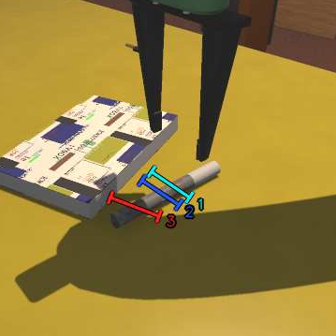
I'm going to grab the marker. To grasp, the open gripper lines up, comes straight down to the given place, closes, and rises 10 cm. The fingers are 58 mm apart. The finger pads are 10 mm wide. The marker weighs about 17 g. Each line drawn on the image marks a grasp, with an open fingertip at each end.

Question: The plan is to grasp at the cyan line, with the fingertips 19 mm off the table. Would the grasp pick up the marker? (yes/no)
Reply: no
